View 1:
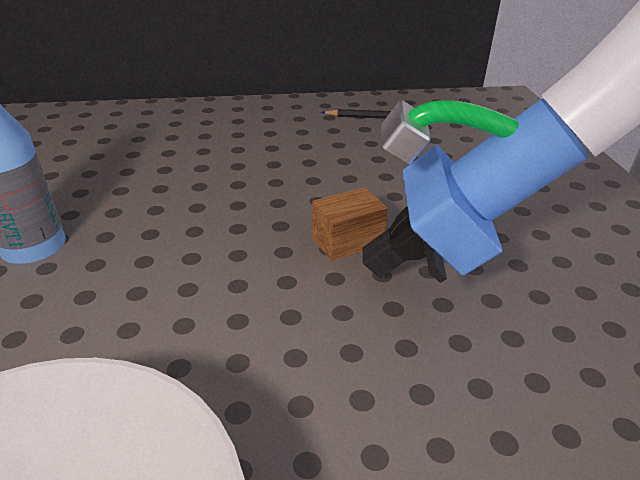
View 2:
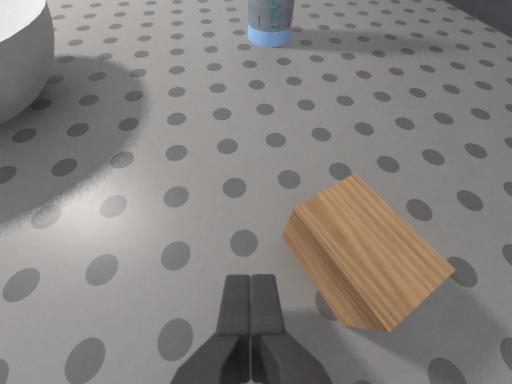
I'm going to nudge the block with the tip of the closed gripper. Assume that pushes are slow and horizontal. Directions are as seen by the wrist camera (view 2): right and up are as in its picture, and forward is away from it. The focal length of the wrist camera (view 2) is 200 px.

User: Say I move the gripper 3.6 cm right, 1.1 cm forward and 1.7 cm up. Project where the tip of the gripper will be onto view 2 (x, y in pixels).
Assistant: (322, 248)

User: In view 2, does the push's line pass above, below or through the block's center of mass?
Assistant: Above it

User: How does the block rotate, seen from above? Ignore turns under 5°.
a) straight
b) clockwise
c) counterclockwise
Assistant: b

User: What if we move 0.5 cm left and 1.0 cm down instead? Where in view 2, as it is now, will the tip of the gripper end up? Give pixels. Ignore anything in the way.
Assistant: (239, 315)

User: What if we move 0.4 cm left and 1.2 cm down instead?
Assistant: (242, 321)

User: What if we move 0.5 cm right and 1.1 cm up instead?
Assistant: (261, 270)

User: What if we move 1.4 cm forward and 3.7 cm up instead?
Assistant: (251, 209)

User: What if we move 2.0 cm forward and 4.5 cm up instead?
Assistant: (251, 192)

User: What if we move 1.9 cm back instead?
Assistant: (249, 321)
